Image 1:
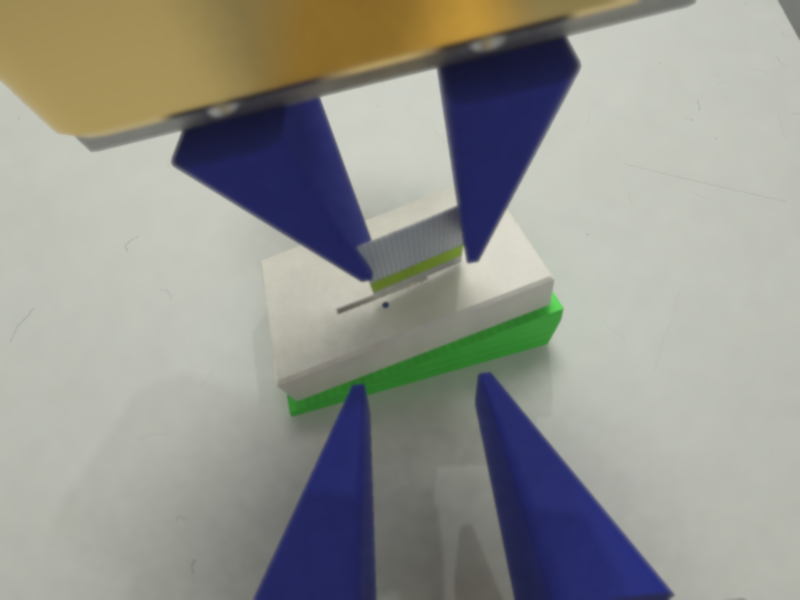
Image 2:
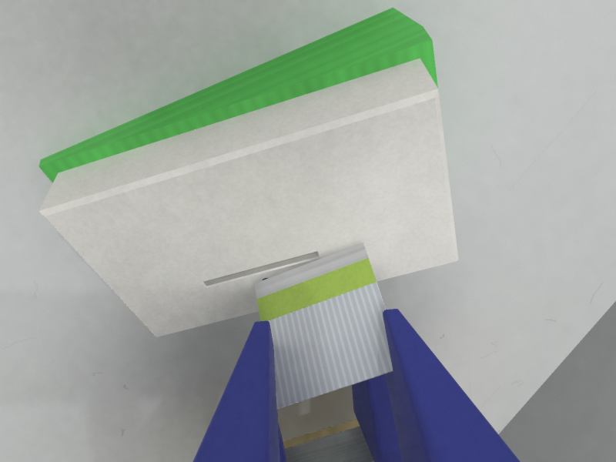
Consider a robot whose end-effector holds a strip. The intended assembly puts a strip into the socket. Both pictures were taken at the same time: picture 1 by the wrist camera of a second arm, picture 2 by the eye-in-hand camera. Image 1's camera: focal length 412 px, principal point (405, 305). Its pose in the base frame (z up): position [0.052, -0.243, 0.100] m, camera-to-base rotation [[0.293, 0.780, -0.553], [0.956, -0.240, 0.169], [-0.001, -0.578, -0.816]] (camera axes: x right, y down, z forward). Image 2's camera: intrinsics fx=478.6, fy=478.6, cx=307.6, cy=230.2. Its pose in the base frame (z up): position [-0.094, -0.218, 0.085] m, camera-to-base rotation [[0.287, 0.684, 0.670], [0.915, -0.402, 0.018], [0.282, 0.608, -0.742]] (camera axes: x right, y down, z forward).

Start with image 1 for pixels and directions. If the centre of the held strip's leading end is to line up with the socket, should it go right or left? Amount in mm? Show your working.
Leading end at (418, 279), socket at (382, 294)
Gap along the axis ≈ 1.4 mm
Pushed straight in, it lands at (419, 282)
Its miss has a component of 39.2 px right
Scale that way ≈ 3.52 px/mm
Offset = 39.2 / 3.52 = 11.1 mm
Answer: left, 11.1 mm
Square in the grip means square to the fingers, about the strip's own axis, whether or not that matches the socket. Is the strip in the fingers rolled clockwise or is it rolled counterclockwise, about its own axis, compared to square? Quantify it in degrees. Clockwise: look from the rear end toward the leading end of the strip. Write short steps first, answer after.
Across its leading end, its midline runs from (376, 297) to (459, 261)
Square in the fingers, that would run from (373, 284) to (463, 273)
So it's rolled about 18° counterclockwise
Answer: counterclockwise, 18 deg
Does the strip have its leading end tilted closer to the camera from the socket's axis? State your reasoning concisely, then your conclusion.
Leading end at (418, 279)
20 mm back along its center line: (414, 243)
If it were straight, that would be at (403, 231)
The difference has a component of 13.7 px closer to the camera
At about 3.16 px/mm, that's 13.7 / 3.16 = 4.3 mm
Its rear end leans asin(4.3 / 20) = 12° that way, so its leading end points farther from the camera
Answer: no
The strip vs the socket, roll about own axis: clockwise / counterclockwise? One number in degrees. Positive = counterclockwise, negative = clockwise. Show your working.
Across its leading end, its midline runs from (376, 297) to (459, 261)
Matched to the socket, that would run from (375, 293) to (460, 264)
So it's rolled about 5° counterclockwise
Answer: 5
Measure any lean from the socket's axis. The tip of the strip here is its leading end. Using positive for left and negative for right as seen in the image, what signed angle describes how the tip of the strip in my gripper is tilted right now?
4°
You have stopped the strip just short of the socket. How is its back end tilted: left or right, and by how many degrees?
Right, 4°
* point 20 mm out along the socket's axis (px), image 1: (361, 250)
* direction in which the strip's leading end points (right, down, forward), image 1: [0.07, 0.36, 0.93]
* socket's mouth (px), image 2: (260, 270)
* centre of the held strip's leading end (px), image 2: (308, 264)
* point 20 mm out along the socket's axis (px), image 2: (260, 344)
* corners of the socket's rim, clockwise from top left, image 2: (203, 282), (316, 252), (319, 257), (206, 287)
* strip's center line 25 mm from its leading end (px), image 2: (334, 371)
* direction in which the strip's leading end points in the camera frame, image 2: [-0.21, -0.79, 0.57]
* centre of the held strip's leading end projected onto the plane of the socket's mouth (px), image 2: (307, 259)
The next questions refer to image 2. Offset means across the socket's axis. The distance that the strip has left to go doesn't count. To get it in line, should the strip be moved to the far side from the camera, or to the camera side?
To the far side from the camera, 2.5 mm.
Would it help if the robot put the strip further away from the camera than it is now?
Yes
